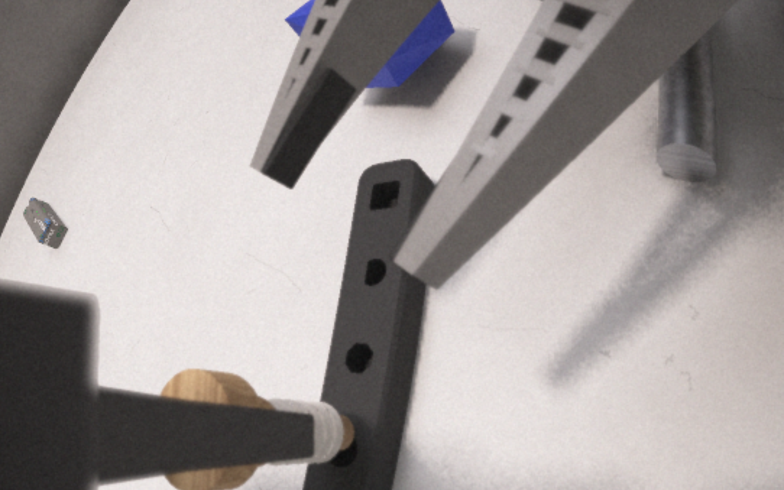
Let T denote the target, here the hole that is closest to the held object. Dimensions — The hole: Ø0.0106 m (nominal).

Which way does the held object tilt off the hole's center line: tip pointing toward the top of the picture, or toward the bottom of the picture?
Up
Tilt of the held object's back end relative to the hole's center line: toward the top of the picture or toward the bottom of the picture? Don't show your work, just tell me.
Down
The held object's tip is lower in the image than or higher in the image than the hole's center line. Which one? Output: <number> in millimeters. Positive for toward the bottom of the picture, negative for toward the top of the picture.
-4.7
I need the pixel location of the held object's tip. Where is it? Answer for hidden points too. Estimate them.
(339, 432)
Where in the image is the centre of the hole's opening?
(341, 449)
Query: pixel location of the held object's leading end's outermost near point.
(353, 435)
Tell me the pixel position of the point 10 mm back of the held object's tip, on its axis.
(319, 432)
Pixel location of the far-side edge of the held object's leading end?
(326, 429)
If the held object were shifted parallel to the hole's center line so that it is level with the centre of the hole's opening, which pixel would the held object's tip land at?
(343, 433)
